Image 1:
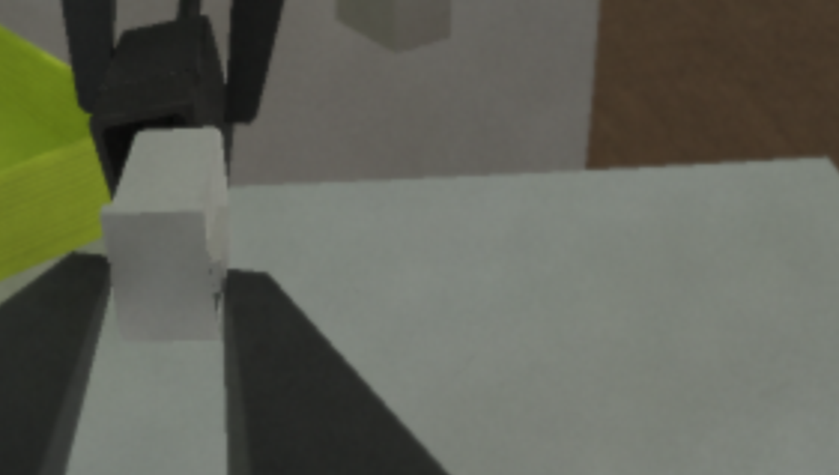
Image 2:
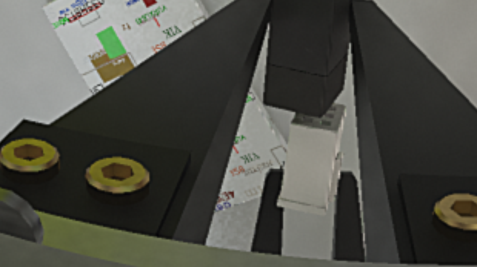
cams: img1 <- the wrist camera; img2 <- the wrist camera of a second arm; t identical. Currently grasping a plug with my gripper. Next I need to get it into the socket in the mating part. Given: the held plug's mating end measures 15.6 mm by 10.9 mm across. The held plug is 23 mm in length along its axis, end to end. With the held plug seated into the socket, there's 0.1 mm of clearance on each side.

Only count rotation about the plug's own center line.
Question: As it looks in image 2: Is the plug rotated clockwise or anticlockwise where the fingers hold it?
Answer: clockwise
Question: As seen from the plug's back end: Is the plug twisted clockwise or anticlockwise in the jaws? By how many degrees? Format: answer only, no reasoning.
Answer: anticlockwise, 12 degrees
